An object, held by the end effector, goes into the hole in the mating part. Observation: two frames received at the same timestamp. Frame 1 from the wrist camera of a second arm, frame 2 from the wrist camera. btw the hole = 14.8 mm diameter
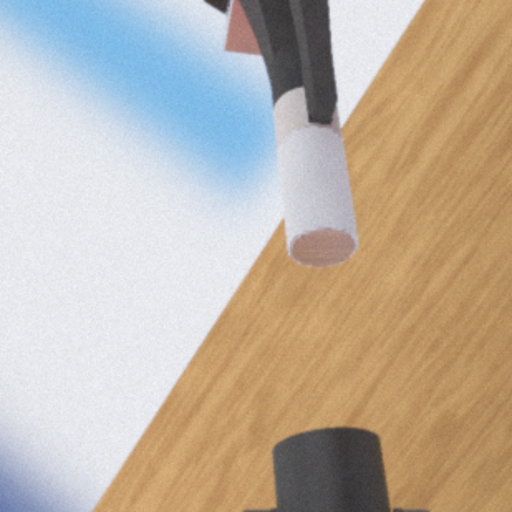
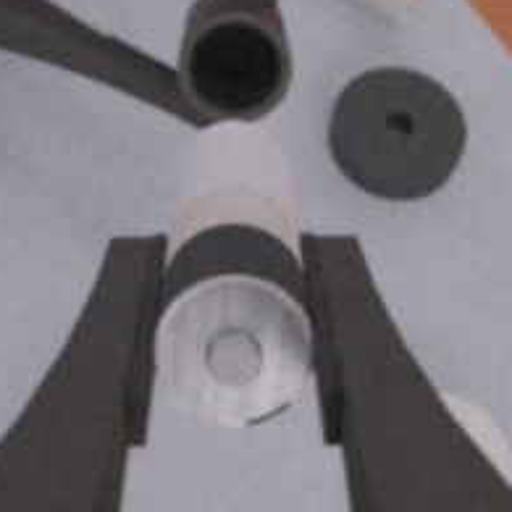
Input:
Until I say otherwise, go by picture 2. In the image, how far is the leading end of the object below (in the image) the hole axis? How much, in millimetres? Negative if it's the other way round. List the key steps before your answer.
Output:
Leading end at [233, 173], hole at [235, 68]
Gap along the axis ≈ 41.9 mm
Pushed straight in, it lands at [232, 92]
Its miss has a component of 23.6 px toward the bottom of the picture
Scale that way ≈ 5.91 px/mm
Offset = 23.6 / 5.91 = 4.0 mm
Answer: 4.0
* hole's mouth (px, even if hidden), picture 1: [326, 447]
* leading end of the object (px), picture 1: [323, 248]
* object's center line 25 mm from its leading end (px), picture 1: [311, 152]
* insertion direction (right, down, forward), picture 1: [0.11, 0.89, -0.44]
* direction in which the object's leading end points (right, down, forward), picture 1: [0.11, 0.89, -0.44]
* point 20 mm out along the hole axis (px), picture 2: [235, 100]
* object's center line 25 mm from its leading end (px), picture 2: [233, 246]
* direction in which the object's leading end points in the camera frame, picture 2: [-0.01, -0.16, 0.99]
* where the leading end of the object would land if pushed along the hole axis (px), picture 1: [348, 446]
